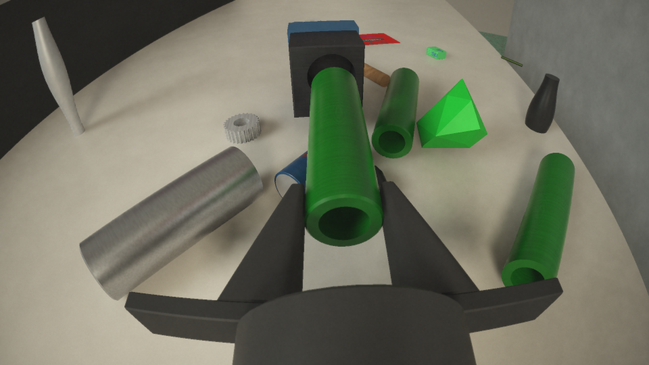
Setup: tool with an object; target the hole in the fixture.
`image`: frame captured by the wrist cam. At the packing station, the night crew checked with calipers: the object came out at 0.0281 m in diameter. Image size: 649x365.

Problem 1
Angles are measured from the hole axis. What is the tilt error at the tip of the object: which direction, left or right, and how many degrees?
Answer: Right, 3°
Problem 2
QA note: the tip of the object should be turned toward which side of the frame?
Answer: Left
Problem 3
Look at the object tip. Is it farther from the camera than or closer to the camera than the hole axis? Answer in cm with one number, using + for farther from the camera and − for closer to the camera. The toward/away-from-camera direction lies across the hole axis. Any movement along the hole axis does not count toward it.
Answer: -0.06
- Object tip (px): x=334, y=88
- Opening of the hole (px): x=331, y=76
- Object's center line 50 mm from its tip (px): x=337, y=133
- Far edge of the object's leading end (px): x=338, y=107
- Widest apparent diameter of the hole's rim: 49 px
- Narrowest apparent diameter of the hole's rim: 44 px
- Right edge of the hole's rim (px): x=355, y=71
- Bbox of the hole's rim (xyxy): [307, 54, 355, 98]
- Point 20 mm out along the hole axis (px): x=334, y=89
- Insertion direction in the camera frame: [-0.06, -0.66, 0.75]
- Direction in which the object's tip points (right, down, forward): [-0.01, -0.68, 0.74]
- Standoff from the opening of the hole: 1.98 cm
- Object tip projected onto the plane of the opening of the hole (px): x=331, y=75
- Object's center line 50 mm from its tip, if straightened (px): x=343, y=131
